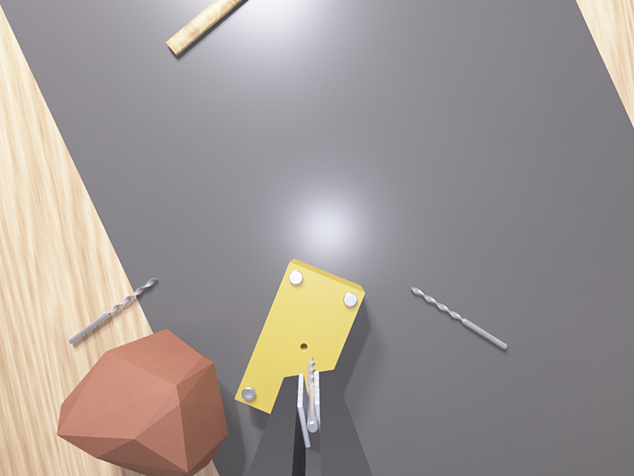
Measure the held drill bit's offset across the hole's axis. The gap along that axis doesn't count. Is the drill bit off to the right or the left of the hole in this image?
The right

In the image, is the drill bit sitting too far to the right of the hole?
Yes

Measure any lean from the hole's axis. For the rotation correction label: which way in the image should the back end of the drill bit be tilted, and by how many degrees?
Left, 2°

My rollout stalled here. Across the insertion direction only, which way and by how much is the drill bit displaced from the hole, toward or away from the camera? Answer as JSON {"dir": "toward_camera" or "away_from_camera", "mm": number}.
{"dir": "toward_camera", "mm": 2}

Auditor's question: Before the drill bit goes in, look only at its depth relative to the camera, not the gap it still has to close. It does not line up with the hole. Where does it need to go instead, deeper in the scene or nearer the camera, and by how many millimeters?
Deeper in the scene, 2 mm
